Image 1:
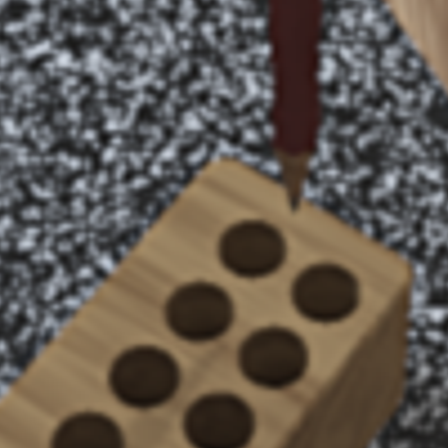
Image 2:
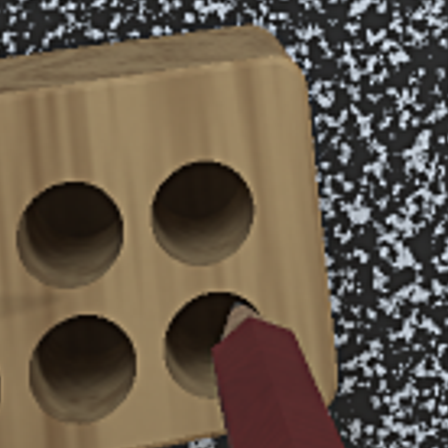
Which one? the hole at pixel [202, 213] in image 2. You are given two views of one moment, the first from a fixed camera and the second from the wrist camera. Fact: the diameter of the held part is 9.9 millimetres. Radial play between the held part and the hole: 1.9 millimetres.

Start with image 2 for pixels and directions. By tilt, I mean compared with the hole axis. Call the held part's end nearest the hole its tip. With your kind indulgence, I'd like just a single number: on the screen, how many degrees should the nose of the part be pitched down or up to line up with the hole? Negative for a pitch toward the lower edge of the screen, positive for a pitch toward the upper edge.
+1.6°
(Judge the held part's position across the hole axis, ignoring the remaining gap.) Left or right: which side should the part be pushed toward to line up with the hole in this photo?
left
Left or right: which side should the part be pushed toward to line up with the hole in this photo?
left
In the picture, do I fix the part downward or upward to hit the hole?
Fix it upward in the picture.
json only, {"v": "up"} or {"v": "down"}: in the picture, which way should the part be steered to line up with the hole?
{"v": "up"}
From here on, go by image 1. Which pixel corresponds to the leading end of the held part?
(294, 210)
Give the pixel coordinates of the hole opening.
(252, 248)
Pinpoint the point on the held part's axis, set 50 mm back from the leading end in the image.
(295, 38)
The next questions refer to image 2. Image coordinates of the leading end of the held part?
(237, 305)
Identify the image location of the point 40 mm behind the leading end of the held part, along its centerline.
(274, 422)
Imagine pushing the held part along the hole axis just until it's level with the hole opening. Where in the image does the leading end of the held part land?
(230, 268)
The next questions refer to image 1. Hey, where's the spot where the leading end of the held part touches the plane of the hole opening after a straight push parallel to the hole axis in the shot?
(293, 258)
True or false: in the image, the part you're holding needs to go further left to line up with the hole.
True
